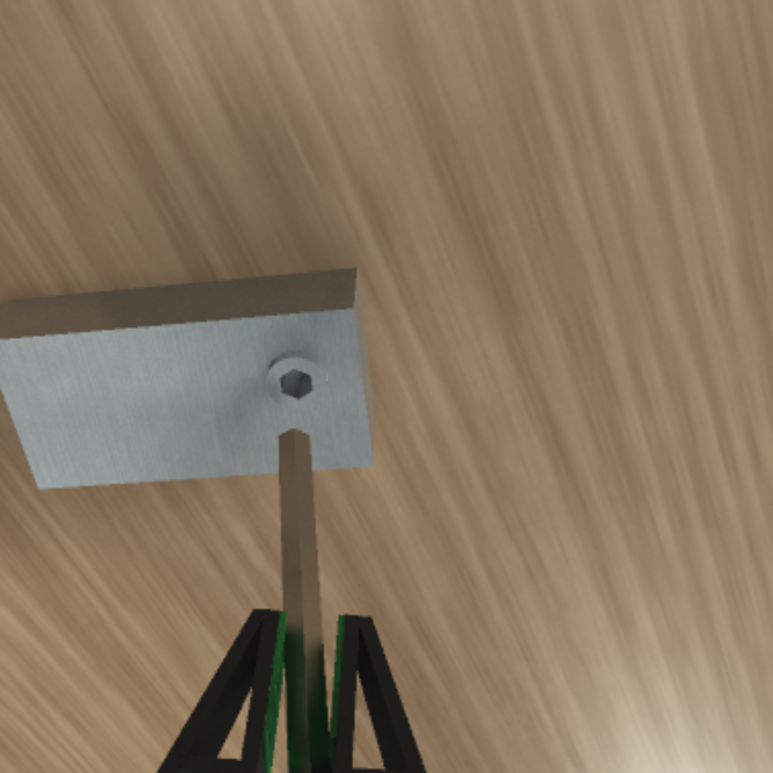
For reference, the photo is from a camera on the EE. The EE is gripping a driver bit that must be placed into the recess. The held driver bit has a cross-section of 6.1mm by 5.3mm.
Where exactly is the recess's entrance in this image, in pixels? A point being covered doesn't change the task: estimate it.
(296, 384)

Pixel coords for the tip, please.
(293, 440)

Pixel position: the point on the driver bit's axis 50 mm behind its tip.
(304, 673)

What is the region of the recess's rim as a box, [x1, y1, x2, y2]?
[279, 369, 312, 398]

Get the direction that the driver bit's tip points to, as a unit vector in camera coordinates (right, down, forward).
[-0.05, -0.67, 0.74]

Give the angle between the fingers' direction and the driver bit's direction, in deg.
7 deg

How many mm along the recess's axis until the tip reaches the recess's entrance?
17.8 mm

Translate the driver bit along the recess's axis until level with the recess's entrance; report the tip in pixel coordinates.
(302, 384)

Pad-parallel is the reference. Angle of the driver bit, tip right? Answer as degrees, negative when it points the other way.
-7

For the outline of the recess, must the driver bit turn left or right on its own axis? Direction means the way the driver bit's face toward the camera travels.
Left

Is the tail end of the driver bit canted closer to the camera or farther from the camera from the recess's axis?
Farther

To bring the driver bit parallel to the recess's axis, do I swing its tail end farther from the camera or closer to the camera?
Closer

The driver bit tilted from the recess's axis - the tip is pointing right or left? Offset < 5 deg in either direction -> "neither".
Left

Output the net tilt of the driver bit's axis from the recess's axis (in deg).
7 deg
